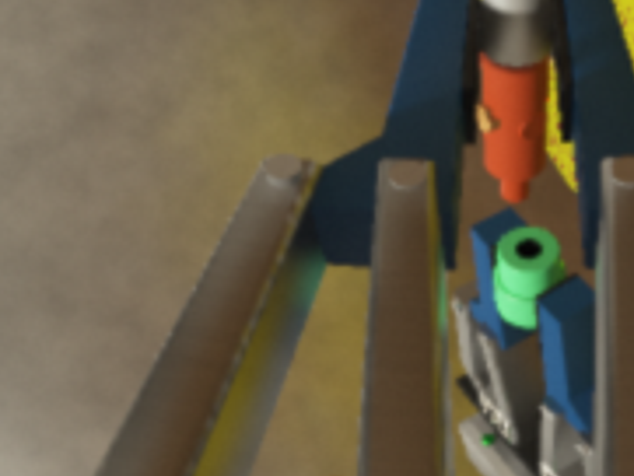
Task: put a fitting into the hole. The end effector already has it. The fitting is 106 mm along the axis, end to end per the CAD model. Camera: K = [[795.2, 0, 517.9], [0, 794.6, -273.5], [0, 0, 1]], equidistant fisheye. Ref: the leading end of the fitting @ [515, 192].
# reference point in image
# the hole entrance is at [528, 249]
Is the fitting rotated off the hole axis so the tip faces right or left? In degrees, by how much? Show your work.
Tip at [515, 192]
30 mm back along its center line: [516, 85]
If it were straight, that would be at [509, 91]
The difference has a component of 7.0 px right
At about 5.58 px/mm, that's 7.0 / 5.58 = 1.3 mm
Its tail end leans asin(1.3 / 30) = 2° that way, so its tip points left
So: 2° left
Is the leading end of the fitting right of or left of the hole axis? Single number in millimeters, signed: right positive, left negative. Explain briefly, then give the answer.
Tip at [515, 192], hole at [528, 249]
Gap along the axis ≈ 25.9 mm
Pushed straight in, it lands at [519, 260]
Its miss has a component of 9.6 px left
Scale that way ≈ 4.48 px/mm
Offset = 9.6 / 4.48 = 2.1 mm
So: -2.1
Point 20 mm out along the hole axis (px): [526, 197]
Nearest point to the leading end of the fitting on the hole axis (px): [525, 180]
